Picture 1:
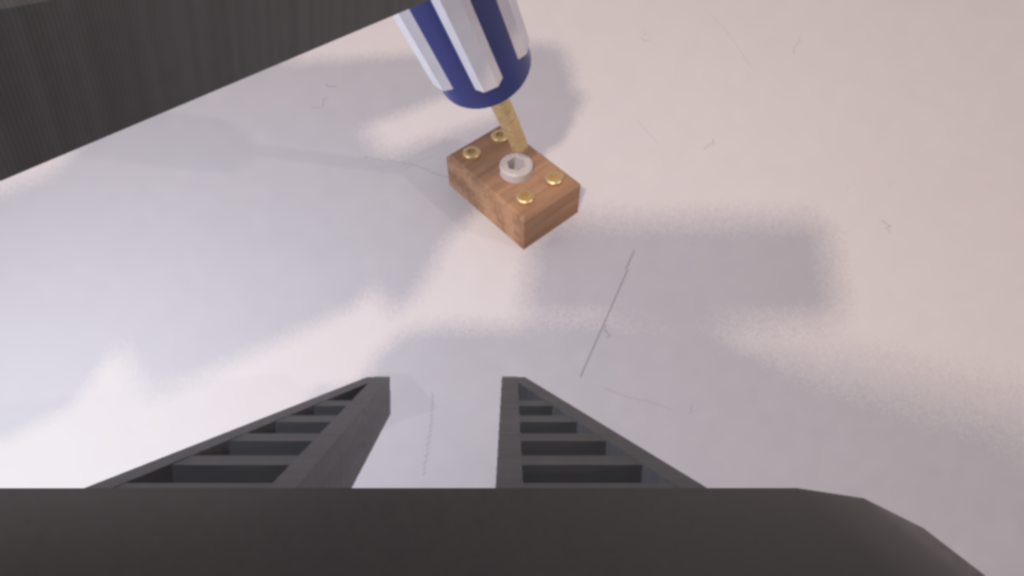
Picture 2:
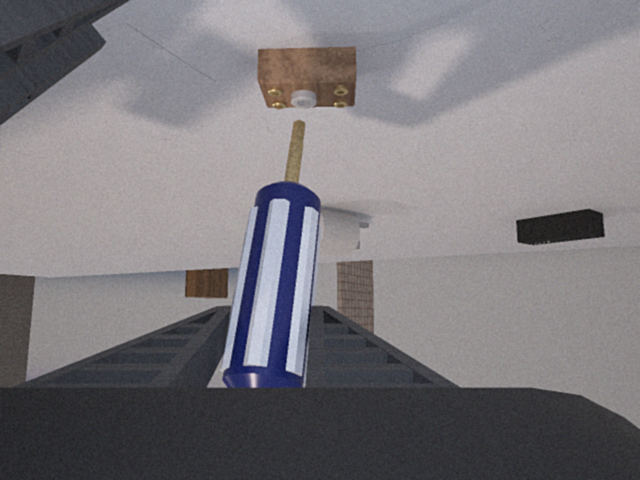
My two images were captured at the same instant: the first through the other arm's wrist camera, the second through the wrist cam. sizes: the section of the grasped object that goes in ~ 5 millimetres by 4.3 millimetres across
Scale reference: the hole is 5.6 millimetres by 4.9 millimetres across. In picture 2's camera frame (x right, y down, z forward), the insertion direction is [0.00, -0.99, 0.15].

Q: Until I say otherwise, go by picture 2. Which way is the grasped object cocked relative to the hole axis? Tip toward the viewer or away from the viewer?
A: away
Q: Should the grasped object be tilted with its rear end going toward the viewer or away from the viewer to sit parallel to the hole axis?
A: away
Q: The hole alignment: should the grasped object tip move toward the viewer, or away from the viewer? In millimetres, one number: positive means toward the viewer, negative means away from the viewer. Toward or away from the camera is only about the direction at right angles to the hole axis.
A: 0
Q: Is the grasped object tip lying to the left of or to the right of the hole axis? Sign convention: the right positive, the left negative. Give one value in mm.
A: -2
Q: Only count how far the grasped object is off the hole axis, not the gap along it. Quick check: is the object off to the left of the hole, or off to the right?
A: It's off to the left.
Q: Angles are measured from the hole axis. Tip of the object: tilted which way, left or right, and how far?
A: 6° to the right
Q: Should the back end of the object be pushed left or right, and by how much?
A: Right, 6°
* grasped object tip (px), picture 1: x=519, y=145
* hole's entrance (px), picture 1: x=516, y=163
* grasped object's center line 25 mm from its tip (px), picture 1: x=495, y=93
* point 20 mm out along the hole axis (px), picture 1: x=516, y=107
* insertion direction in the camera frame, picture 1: [0.01, 0.58, 0.81]
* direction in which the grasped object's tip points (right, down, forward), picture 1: [0.24, 0.30, 0.92]
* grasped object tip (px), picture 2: x=299, y=123
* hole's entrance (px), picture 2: x=303, y=103
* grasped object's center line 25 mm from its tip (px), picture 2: x=291, y=177
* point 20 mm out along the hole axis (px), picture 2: x=303, y=155
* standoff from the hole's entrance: 8 mm
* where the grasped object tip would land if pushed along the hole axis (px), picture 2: x=299, y=103
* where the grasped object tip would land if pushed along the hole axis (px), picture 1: x=519, y=166
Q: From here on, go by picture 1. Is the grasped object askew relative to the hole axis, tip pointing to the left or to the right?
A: right
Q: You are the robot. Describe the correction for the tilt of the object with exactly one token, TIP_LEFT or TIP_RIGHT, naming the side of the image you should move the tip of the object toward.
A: TIP_LEFT
